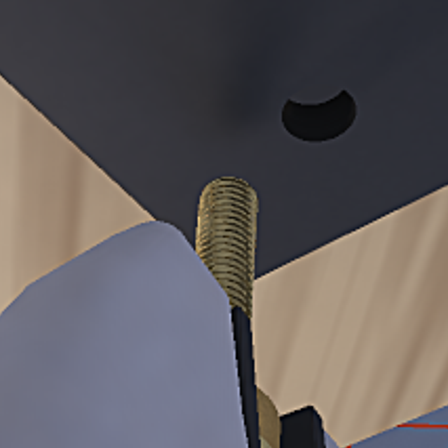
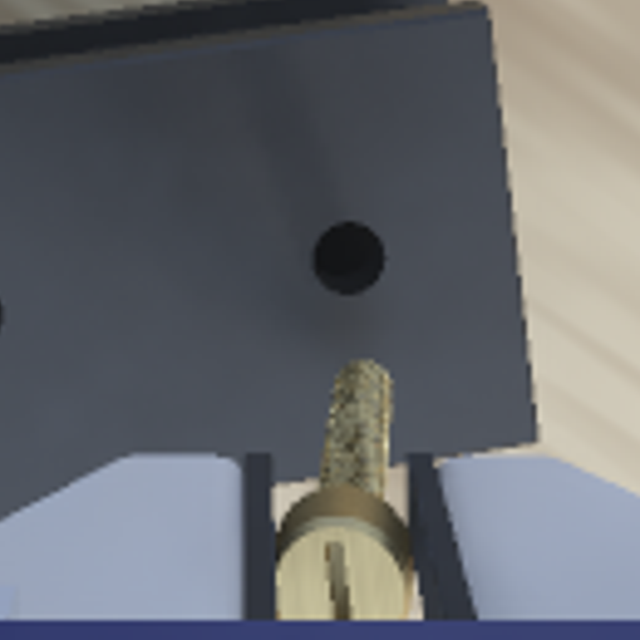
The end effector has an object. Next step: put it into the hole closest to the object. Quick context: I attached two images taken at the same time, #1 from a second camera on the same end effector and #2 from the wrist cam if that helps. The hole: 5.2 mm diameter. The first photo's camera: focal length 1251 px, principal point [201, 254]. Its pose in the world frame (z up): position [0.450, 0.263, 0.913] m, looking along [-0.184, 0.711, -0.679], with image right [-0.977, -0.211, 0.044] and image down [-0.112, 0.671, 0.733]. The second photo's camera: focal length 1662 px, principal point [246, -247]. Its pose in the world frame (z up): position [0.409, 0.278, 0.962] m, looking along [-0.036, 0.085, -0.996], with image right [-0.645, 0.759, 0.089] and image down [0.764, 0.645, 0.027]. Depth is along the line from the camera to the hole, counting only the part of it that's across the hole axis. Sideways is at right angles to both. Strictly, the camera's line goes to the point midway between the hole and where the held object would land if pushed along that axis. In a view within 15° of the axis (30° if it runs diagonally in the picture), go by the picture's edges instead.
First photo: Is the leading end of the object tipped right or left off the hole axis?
right
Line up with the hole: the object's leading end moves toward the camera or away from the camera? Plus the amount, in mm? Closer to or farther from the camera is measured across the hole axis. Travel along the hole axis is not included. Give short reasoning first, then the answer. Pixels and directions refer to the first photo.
The first photo: leading end at [229, 199], hole at [319, 113]
The second photo: leading end at [363, 387], hole at [348, 258]
Let g be the gap along the axis, d the offset away from the first photo's camera, and s the offset to the right in the first photo
s ≈ -6.8 mm
In the first photo it looks 4.7 mm out along the axis: 0.66 g + 0.75 d + 0.04 s = 4.7
In the second photo it looks -2.7 mm across the axis (right is positive): 0.71 d + 0.71 s = -2.7
Solving: g = 4.1 mm, d = 3.0 mm
=> 3.0 mm toward
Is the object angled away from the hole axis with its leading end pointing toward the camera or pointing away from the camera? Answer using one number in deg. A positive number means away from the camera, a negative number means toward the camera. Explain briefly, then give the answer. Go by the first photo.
If it were straight, the object would be seen about 45° from end-on
It's seen about 34° from end-on
Its rear end leans 45 - 34 = 11° toward the camera, so its leading end points away from the camera
=> 11
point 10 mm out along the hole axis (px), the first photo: [336, 217]
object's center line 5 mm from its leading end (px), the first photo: [225, 242]
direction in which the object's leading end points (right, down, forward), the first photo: [0.06, -0.60, 0.80]
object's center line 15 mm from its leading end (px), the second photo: [350, 494]
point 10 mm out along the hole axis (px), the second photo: [372, 310]
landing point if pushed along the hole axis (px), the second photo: [353, 363]
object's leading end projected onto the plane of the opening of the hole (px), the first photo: [225, 157]
